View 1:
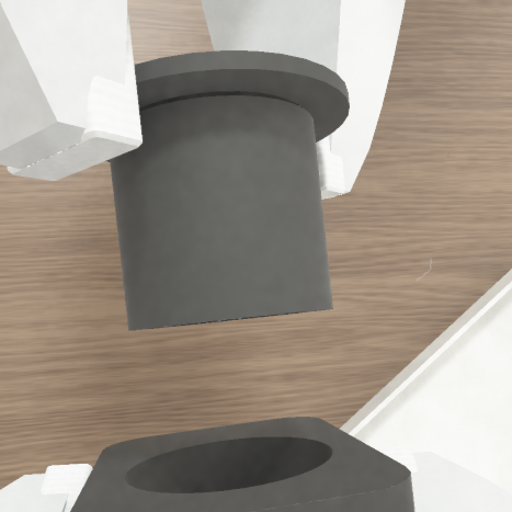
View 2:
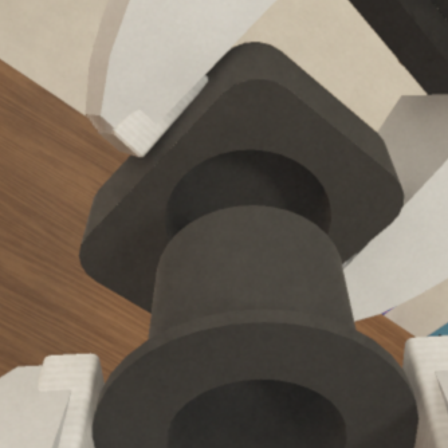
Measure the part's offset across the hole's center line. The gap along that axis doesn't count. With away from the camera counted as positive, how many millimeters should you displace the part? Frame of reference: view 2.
3.2 mm
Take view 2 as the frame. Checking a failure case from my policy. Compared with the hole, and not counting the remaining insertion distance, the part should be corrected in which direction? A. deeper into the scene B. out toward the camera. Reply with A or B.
A
